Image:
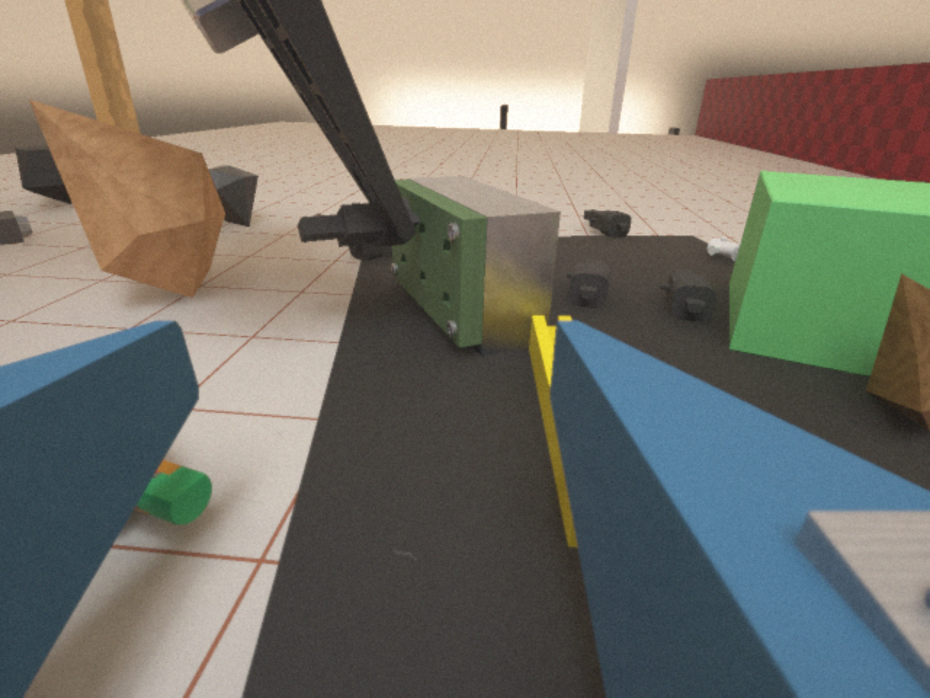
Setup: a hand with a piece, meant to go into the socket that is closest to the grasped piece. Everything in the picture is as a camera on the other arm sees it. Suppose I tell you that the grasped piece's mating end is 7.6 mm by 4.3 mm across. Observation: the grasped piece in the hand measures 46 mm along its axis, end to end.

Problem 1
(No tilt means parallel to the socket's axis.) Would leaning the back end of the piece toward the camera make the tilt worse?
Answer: Yes

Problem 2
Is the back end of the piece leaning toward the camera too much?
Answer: Yes

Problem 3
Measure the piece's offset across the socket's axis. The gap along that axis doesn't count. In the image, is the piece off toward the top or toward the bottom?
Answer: Top

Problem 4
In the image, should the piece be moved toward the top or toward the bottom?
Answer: Bottom

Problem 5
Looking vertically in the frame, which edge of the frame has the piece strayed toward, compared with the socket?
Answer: The top edge

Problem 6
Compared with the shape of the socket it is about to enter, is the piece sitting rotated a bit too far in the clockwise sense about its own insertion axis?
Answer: No

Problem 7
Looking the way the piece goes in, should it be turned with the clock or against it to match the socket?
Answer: With it
